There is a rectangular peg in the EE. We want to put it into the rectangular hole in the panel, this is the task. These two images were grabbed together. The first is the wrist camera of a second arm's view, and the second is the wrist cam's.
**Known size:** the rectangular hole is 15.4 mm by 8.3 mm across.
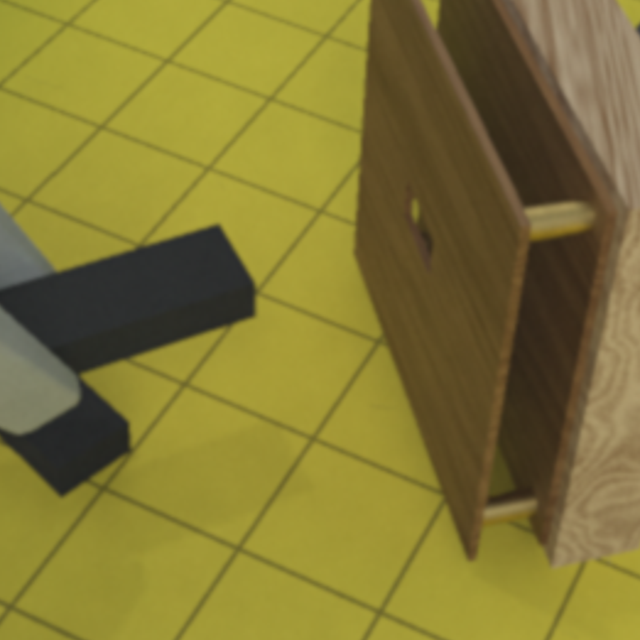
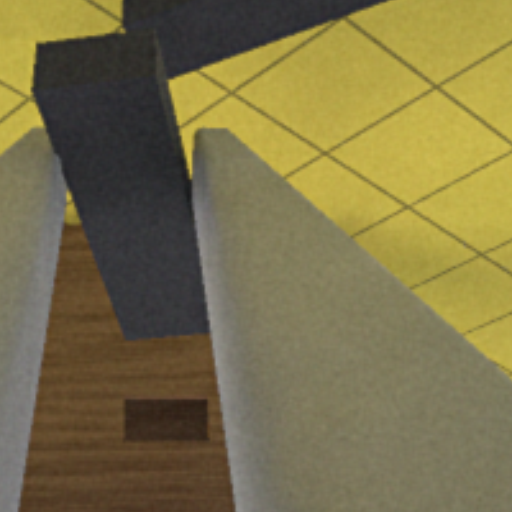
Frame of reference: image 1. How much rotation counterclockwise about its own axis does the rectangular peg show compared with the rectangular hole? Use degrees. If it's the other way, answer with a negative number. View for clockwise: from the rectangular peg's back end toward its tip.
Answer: 0
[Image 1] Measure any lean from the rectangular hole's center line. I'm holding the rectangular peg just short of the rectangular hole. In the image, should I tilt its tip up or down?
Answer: Down
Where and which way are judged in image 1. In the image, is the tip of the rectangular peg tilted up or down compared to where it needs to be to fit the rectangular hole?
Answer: up
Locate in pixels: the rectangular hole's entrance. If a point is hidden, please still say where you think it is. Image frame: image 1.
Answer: (418, 228)
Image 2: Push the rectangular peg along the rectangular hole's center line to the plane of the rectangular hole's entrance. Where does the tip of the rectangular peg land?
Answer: (166, 400)
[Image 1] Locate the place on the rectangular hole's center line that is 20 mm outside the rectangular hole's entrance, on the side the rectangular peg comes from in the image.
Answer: (303, 245)
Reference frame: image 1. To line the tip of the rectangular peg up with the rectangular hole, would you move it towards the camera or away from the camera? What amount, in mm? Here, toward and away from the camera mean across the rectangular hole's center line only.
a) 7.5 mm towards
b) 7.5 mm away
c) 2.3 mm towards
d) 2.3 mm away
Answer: c
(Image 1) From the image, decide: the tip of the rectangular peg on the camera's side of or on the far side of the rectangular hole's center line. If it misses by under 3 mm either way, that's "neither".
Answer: neither
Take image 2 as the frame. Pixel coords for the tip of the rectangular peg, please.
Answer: (171, 313)
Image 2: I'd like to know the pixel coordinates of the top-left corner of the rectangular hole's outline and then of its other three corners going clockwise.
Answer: (124, 395), (207, 395), (210, 441), (123, 441)
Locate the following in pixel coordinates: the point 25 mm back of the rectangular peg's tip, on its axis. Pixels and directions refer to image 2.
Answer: (144, 224)
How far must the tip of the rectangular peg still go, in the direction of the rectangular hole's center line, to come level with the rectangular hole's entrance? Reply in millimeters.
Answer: 31.2 mm
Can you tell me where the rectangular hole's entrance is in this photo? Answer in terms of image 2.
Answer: (166, 417)
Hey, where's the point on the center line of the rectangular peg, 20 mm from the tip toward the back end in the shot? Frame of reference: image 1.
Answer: (122, 305)
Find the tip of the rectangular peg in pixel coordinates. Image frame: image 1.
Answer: (237, 269)
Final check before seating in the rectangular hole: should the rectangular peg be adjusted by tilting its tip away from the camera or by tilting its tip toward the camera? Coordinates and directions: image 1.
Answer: It should be adjusted by tilting its tip 7° toward the camera.
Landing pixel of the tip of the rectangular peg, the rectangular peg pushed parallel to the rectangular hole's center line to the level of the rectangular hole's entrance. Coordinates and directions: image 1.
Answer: (416, 241)
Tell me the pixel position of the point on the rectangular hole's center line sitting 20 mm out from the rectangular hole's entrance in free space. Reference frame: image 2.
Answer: (169, 364)
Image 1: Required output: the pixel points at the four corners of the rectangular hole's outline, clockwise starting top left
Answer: (407, 180), (433, 241), (429, 276), (403, 215)
